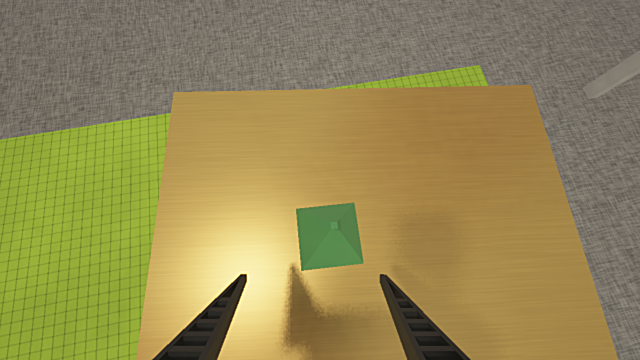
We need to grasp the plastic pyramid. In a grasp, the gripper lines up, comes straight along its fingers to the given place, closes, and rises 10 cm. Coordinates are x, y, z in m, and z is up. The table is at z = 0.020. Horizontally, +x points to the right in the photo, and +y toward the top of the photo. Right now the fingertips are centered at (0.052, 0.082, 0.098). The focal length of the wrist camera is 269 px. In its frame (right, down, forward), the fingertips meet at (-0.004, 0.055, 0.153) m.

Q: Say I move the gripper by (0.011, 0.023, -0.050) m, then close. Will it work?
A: Yes.

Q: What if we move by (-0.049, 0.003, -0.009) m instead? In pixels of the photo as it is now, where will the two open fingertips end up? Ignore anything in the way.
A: (168, 271) and (294, 272)

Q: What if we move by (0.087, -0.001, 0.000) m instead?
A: (400, 278) and (530, 278)

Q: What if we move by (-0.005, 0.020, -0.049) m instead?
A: (258, 245) and (356, 246)

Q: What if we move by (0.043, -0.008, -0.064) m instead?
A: (320, 283) and (414, 284)

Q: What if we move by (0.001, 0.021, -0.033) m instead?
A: (261, 242) and (367, 243)

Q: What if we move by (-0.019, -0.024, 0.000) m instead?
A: (208, 325) and (347, 325)

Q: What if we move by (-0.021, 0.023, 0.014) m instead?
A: (205, 233) and (344, 234)

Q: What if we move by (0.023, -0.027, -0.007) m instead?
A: (286, 328) and (419, 328)
